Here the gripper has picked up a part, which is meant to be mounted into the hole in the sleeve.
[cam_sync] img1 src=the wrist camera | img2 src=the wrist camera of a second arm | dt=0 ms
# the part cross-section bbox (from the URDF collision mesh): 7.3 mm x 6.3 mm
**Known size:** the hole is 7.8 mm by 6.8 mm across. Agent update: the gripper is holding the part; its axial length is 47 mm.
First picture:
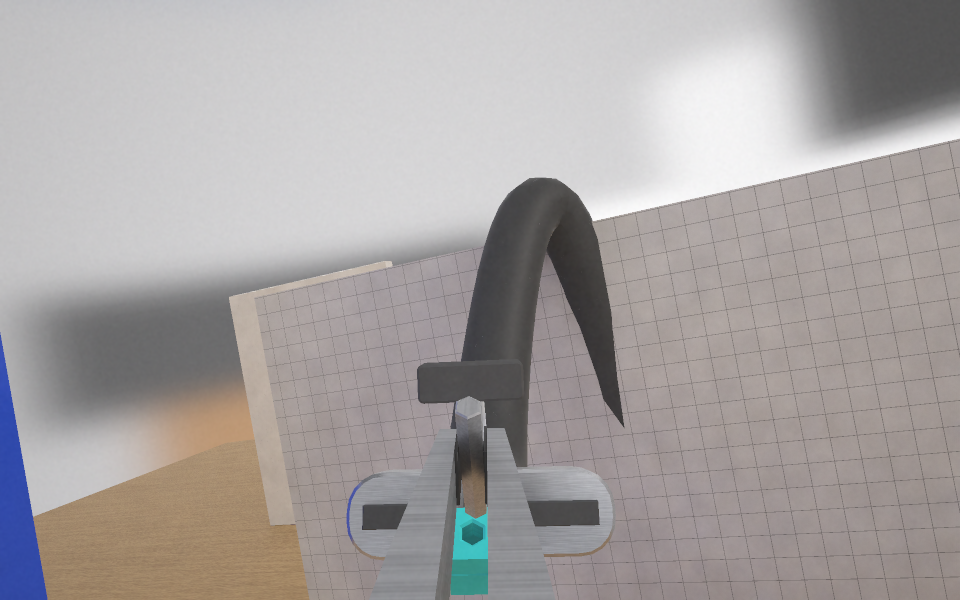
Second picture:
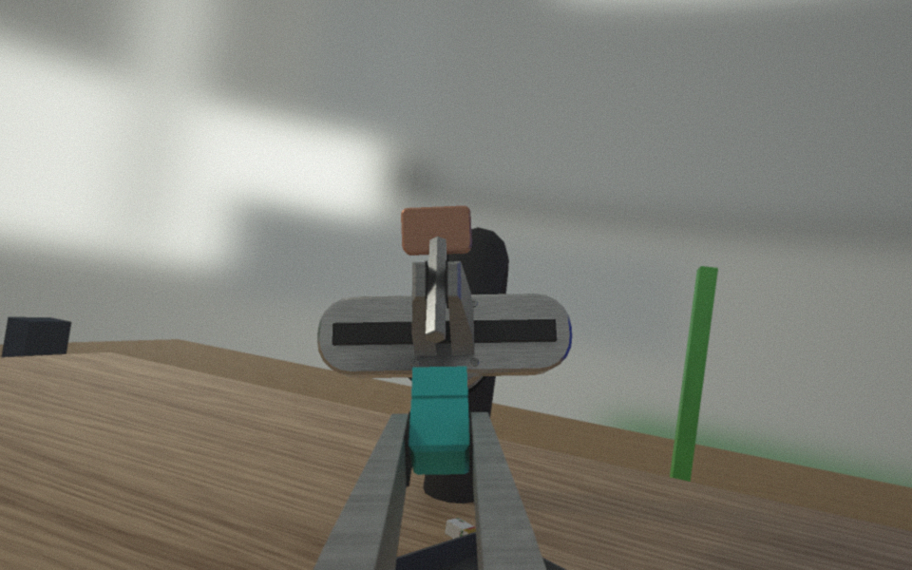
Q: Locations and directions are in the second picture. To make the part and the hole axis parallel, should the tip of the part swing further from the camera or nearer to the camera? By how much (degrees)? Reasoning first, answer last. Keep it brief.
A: Tip at [435, 337]
30 mm back along its center line: [437, 273]
If it were straight, that would be at [436, 273]
The difference has a component of 0.8 px further from the camera
At about 1.81 px/mm, that's 0.8 / 1.81 = 0.4 mm
Its tail end leans asin(0.4 / 30) = 1° that way, so its tip points nearer to the camera
So: 1 deg further
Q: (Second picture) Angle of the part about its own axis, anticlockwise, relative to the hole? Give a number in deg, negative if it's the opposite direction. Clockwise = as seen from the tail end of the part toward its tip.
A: -3
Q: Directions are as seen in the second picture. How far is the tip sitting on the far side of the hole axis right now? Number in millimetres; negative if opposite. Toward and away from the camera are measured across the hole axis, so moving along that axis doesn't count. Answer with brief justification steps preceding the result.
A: The second picture: tip at [435, 337], hole at [440, 382]
The first picture: tip at [476, 508], hole at [472, 532]
Let g be the gap along the axis, d the offset away from the second picture's camera, and s the offset to the right in the second picture
s ≈ -1.8 mm
In the second picture it looks 15.0 mm out along the axis: 0.85 g - 0.53 d = 15.0
In the first picture it looks 6.6 mm out along the axis: 0.48 g - 0.88 d + 0.03 s = 6.6
Solving: g = 19.6 mm, d = 3.1 mm
So: 3.1
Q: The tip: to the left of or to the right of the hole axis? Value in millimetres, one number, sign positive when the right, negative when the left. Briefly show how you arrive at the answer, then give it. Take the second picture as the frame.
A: Tip at [435, 337], hole at [440, 382]
Gap along the axis ≈ 19.5 mm
Pushed straight in, it lands at [434, 387]
Its miss has a component of 5.8 px to the left
Scale that way ≈ 3.18 px/mm
Offset = 5.8 / 3.18 = 1.8 mm
So: -1.8
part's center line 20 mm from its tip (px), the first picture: [473, 469]
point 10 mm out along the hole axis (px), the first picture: [471, 516]
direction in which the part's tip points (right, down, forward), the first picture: [0.04, 0.76, 0.65]
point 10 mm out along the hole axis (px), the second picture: [440, 355]
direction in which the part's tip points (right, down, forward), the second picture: [0.00, 0.74, -0.68]
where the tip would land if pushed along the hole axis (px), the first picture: [478, 541]
